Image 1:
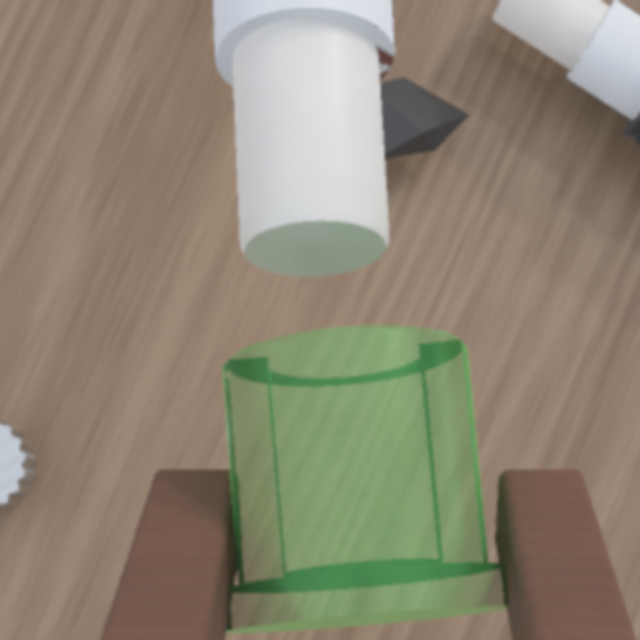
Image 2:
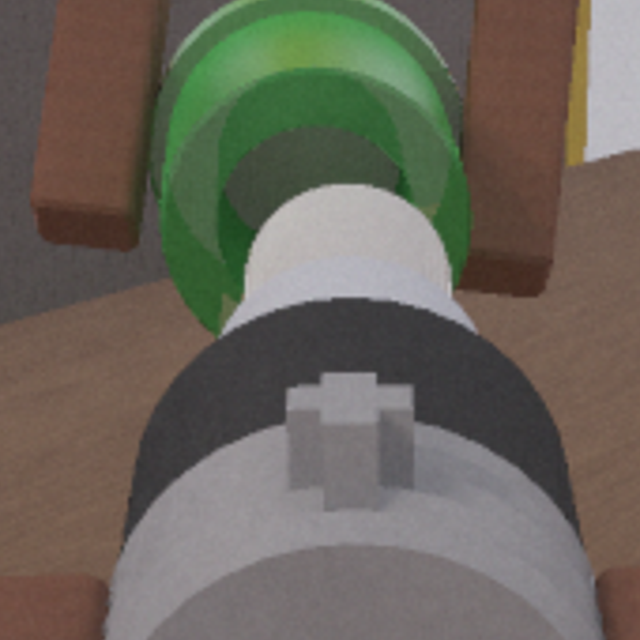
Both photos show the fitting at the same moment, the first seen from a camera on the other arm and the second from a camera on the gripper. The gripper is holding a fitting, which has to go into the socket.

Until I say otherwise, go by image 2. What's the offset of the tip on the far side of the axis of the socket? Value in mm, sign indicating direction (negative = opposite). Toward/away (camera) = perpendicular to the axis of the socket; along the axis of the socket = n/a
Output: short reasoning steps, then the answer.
Image 2: tip at [347, 279], socket at [316, 225]
Image 1: tip at [315, 250], socket at [344, 358]
Let g be the gap along the axis, d the offset away from image 2's camera, and s the offset to the right in image 2
s ≈ 1.7 mm
In image 2 it looks 3.8 mm out along the axis: 0.27 g + 0.96 d - 0.02 s = 3.8
In image 1 it looks 10.2 mm out along the axis: 0.97 g - 0.24 d + 0.05 s = 10.2
Solving: g = 10.7 mm, d = 1.0 mm
=> +1.0

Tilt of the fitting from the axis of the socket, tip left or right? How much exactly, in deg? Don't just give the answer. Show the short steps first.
Tip at [347, 279]
50 mm back along its center line: [353, 626]
If it were straight, that would be at [389, 574]
The difference has a component of 42.4 px left
At about 19.99 px/mm, that's 42.4 / 19.99 = 2.1 mm
Its tail end leans asin(2.1 / 50) = 2° that way, so its tip points right
=> right, 2°

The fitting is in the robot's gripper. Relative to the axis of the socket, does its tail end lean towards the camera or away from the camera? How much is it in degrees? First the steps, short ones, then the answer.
If it were straight, the fitting would be seen about 17° from end-on
It's seen about 20° from end-on
Its tail end leans 20 - 17 = 3° away from the camera, so its tip points towards the camera
=> away, 3°

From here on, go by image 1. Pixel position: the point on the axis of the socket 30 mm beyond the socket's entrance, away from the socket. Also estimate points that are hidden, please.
[318, 49]

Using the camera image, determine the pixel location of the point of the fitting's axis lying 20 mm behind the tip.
[305, 53]

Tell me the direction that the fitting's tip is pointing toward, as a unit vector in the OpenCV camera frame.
[0.06, 0.98, -0.17]

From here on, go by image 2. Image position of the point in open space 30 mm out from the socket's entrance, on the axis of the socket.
[331, 360]

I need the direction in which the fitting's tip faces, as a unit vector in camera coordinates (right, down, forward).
[-0.02, -0.49, 0.87]

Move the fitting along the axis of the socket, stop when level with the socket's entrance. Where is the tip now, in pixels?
[341, 236]

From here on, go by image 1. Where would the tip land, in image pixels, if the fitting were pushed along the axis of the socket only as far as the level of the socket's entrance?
[324, 361]
